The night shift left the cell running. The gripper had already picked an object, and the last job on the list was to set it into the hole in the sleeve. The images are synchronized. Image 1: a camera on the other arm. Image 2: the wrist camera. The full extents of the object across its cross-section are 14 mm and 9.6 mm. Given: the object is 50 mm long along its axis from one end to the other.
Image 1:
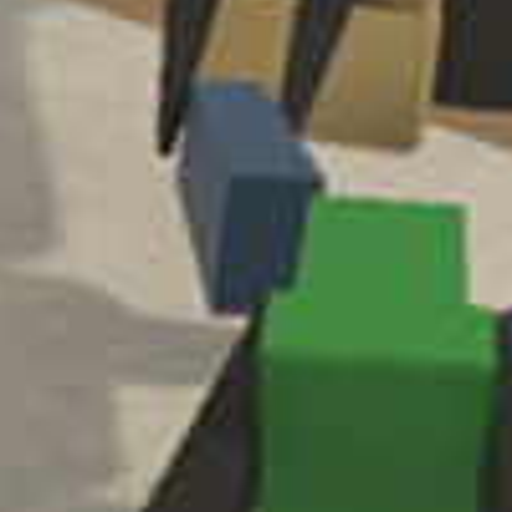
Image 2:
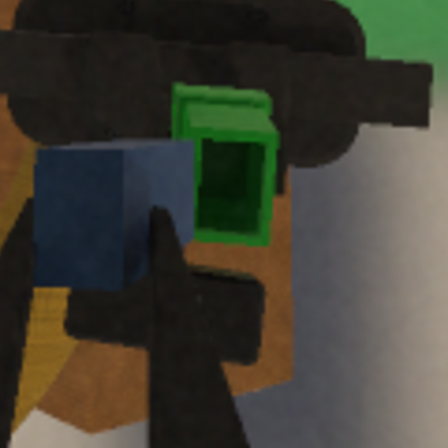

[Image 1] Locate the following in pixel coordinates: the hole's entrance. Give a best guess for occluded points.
(382, 290)
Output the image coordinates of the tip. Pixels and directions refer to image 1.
(269, 248)
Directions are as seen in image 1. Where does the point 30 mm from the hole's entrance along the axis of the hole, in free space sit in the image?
(391, 153)
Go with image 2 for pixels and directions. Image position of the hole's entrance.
(230, 186)
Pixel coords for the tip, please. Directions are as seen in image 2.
(162, 188)
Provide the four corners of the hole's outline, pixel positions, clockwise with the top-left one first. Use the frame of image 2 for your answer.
(202, 138), (265, 143), (258, 234), (195, 229)
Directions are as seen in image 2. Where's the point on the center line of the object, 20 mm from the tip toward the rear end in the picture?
(135, 197)
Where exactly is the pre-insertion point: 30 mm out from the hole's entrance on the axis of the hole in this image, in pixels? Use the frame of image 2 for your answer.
(254, 250)
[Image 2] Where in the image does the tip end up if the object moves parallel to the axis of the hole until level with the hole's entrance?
(160, 172)
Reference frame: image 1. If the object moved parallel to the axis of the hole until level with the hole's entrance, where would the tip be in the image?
(258, 294)
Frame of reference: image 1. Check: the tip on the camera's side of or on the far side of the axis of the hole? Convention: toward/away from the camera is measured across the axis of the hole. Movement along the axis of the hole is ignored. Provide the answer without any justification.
Far side
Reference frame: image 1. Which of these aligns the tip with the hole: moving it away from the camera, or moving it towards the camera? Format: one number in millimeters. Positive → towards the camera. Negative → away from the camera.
2
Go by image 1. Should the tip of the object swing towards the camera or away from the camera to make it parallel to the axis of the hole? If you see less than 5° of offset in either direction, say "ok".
Away
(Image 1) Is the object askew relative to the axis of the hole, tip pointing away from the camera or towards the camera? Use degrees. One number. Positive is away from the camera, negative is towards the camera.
-12
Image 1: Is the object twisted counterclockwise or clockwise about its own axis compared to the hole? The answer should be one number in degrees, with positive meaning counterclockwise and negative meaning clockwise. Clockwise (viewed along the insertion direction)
5
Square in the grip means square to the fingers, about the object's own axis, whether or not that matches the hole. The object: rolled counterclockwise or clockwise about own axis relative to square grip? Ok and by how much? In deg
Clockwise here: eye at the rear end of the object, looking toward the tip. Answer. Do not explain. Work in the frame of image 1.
4° counterclockwise
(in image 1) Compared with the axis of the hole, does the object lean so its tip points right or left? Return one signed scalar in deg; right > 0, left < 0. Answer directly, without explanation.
12
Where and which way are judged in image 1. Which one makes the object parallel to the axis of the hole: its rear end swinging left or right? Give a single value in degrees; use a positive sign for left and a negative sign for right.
-12
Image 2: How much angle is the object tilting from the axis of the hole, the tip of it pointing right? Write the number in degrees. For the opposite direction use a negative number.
9
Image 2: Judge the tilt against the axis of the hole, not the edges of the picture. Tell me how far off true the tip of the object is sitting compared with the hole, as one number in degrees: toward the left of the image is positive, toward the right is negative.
-9°
